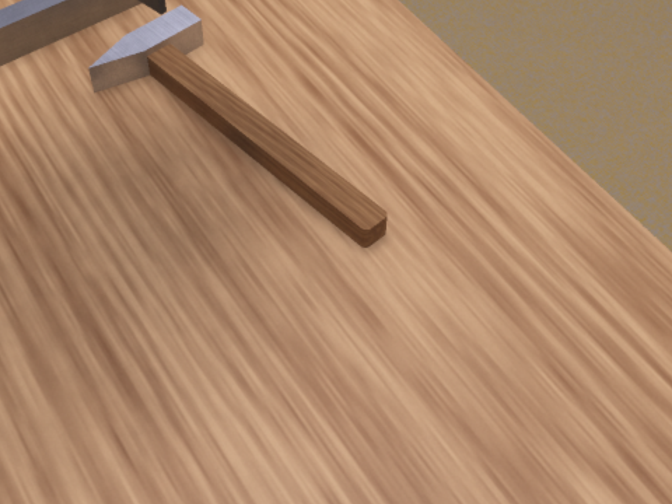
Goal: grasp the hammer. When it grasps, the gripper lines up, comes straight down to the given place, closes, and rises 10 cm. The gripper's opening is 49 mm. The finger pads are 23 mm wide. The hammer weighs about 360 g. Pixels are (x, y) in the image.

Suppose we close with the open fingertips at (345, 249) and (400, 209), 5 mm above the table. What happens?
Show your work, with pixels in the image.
Way in: clear.
The fingers overlap it by 13 mm from their tips.
Width at the pads: 21 mm
Once gripped, the pads press on it head-on.
Weight: about 360 g
Center of mass: (167, 58), 212 mm horizontally from the middle of where it's gripped
That's more twist than the pads can resist.
Answer: It swings in the fingers, since they grip too far from its center of mass.
